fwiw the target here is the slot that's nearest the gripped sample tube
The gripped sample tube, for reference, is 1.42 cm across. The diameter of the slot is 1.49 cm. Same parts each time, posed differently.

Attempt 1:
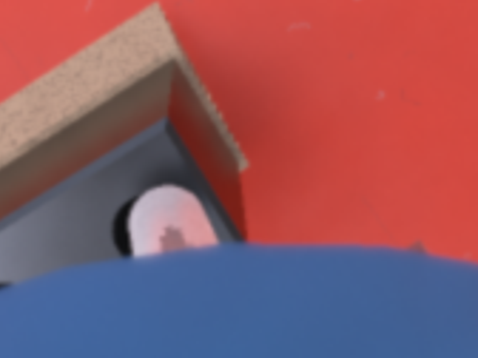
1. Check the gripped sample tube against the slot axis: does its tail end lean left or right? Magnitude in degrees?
right, 5.2°

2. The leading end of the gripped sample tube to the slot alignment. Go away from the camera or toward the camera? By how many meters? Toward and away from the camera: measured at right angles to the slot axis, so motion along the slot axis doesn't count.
away, 0.0049 m
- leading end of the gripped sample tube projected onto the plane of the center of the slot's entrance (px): x=168, y=209

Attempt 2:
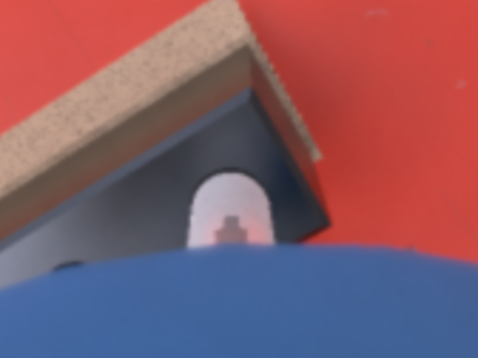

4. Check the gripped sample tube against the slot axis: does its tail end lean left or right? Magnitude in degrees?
right, 0.3°

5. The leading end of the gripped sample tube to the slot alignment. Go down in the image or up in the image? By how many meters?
up, 0.0001 m
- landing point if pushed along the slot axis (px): x=230, y=209

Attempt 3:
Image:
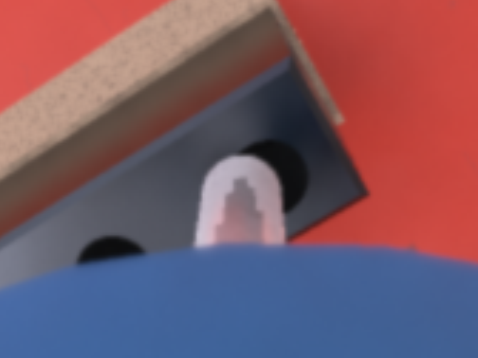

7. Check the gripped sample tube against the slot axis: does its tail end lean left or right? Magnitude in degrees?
left, 2.2°

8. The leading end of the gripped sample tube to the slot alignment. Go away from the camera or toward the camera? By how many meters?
toward, 0.0011 m
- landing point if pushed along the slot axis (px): x=241, y=190

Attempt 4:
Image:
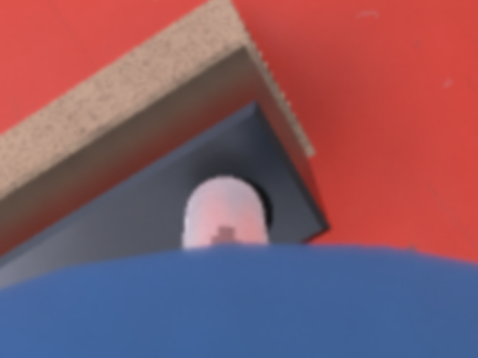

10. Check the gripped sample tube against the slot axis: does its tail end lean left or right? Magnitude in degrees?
left, 0.3°

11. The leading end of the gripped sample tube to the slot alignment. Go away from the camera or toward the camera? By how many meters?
away, 0.0040 m
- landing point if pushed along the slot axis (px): x=223, y=195
